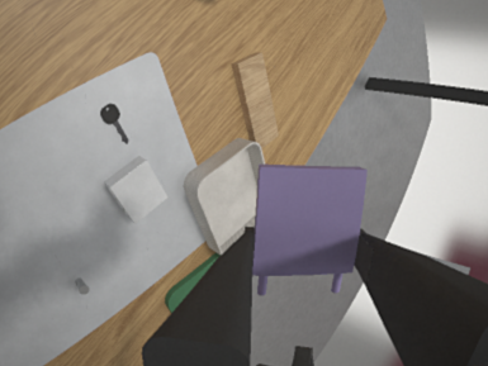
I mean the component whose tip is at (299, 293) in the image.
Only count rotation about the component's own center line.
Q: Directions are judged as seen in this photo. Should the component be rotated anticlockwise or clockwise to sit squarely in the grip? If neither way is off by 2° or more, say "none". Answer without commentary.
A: clockwise
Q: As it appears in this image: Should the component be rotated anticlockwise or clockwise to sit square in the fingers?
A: clockwise
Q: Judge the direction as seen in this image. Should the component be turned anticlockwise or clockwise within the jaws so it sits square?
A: clockwise
